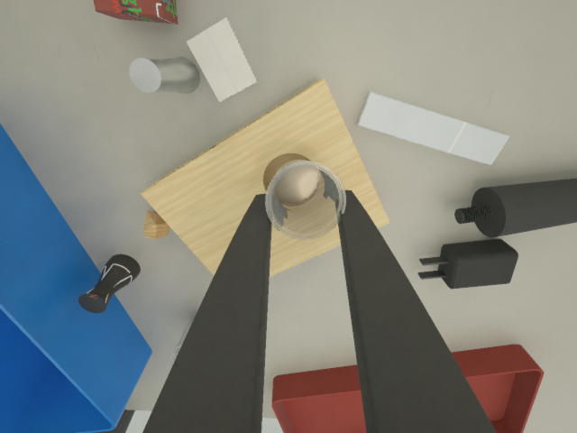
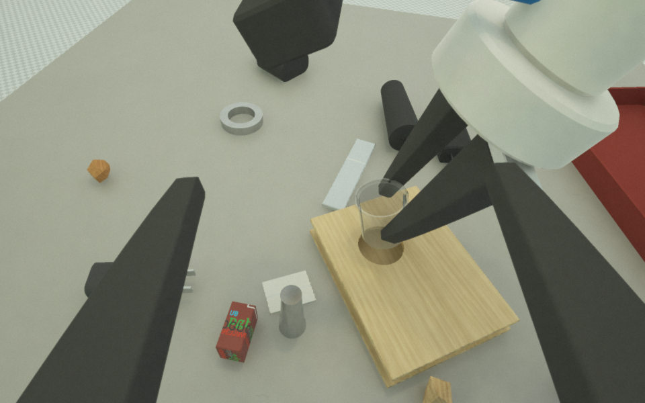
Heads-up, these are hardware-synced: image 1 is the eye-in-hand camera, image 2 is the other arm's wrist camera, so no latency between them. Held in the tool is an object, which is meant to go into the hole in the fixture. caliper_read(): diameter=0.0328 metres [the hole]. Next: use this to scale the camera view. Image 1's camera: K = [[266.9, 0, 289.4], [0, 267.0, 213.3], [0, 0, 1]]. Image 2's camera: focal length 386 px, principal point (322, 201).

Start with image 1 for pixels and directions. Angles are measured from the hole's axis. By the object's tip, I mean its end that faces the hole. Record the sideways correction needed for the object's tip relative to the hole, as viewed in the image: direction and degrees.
Right, 3.0°
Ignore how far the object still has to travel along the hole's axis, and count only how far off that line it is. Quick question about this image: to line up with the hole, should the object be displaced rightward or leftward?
It should be displaced leftward.
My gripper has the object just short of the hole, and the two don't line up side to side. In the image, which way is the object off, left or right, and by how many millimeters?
Right, 4.6 mm
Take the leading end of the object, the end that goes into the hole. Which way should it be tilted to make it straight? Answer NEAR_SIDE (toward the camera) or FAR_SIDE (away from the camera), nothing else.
NEAR_SIDE
